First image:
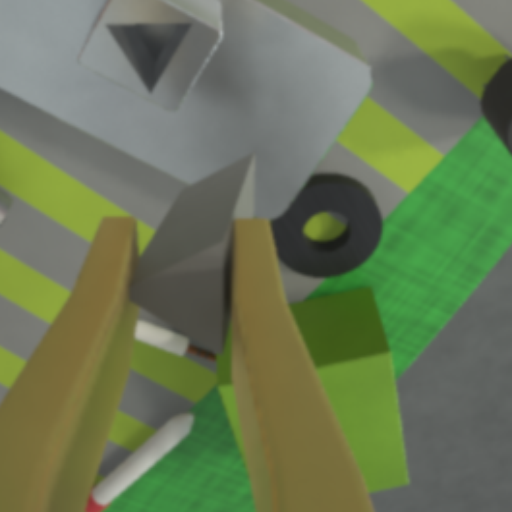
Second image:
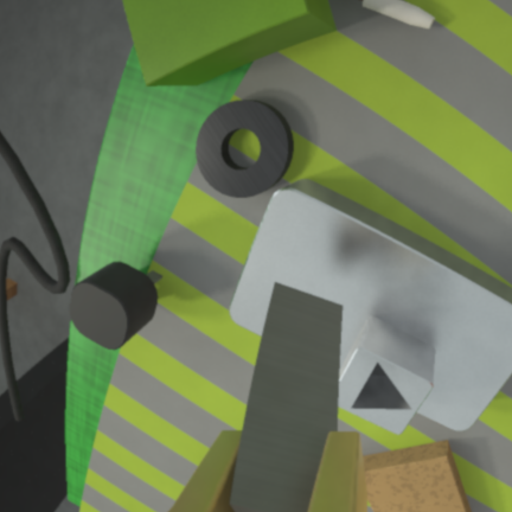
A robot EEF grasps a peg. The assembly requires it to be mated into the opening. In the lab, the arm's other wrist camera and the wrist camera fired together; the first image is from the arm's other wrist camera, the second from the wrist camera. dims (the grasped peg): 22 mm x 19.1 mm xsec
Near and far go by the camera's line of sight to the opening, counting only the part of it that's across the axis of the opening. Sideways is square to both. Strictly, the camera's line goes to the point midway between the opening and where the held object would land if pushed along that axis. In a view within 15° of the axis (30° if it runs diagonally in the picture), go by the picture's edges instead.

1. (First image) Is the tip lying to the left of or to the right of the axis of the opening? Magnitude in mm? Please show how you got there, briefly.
Tip at (229, 191), opening at (149, 47)
Gap along the axis ≈ 9.7 mm
Pushed straight in, it lands at (228, 173)
Its miss has a component of 85.0 px to the right
Scale that way ≈ 3.79 px/mm
Offset = 85.0 / 3.79 = 22.4 mm
Final answer: right, 22.4 mm

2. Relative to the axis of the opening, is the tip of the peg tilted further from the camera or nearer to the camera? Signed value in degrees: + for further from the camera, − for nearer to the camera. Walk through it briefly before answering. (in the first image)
Tip at (229, 191)
50 mm back along its center line: (204, 254)
If it were straight, that would be at (237, 309)
The difference has a component of 48.4 px nearer to the camera
At about 3.87 px/mm, that's 48.4 / 3.87 = 12.5 mm
Its back end leans asin(12.5 / 50) = 14° that way, so its tip points further from the camera
Final answer: 14

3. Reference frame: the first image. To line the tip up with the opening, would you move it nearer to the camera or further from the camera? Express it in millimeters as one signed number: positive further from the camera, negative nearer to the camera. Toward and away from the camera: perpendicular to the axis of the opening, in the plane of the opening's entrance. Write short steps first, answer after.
The first image: tip at (229, 191), opening at (149, 47)
The second image: tip at (302, 309), opening at (380, 393)
Let g be the gap along the axis, d the offset away from the first image's camera, and s the offset to the right in the first image
s ≈ 22.4 mm
In the first image it looks 33.0 mm out along the axis: 0.34 g + 0.93 d - 0.15 s = 33.0
In the second image it looks -19.8 mm out along the axis: 0.55 g - 0.81 d + 0.17 s = -19.8
Solving: g = 9.5 mm, d = 35.6 mm
Final answer: -35.6

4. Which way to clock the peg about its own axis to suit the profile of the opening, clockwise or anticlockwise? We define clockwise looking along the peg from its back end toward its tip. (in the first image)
clockwise

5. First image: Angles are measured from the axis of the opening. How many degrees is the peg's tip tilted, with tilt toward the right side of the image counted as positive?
8°

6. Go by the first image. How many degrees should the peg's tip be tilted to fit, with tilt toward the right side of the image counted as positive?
-8°
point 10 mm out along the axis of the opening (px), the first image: (146, 61)
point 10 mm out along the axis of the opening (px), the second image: (376, 410)
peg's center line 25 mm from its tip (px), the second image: (293, 365)
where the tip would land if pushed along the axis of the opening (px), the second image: (310, 297)

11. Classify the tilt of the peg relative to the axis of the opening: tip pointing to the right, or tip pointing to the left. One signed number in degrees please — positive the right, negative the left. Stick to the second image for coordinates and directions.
-13

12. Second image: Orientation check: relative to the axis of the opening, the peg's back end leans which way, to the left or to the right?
right
